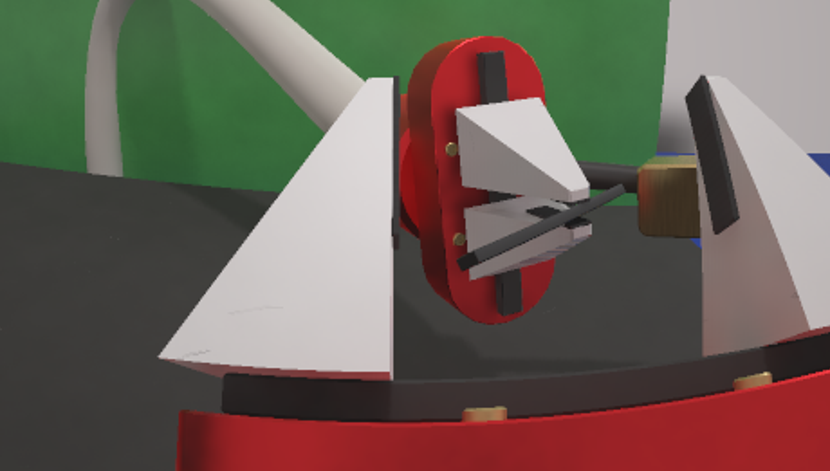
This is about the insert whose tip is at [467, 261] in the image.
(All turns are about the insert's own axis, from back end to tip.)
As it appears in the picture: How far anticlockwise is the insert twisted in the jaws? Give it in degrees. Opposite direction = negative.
29.5
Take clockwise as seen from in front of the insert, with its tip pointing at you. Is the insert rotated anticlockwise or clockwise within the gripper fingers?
anticlockwise
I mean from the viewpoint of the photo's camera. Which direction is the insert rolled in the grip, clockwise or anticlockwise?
anticlockwise
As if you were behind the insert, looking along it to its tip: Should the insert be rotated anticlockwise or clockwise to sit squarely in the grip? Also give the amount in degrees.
29.5° anticlockwise
